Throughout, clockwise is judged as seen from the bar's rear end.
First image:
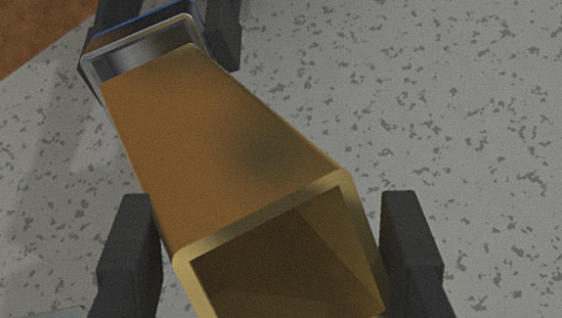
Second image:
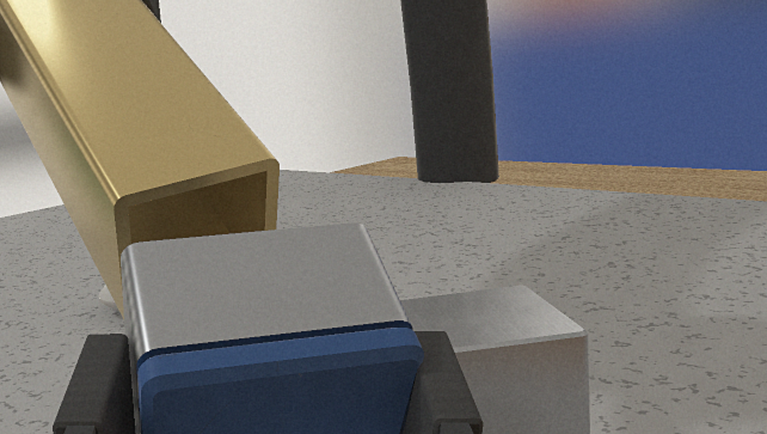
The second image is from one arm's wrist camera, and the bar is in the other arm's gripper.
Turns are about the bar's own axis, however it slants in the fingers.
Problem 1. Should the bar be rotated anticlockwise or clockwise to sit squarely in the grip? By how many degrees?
Clockwise, 20.7 deg
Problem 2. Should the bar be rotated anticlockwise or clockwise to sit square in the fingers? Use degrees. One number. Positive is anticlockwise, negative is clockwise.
-20.7
